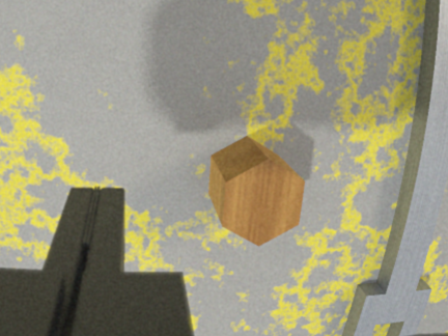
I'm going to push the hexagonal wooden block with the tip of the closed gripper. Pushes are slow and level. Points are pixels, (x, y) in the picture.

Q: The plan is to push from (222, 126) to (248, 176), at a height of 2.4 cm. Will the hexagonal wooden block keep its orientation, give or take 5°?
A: Yes.
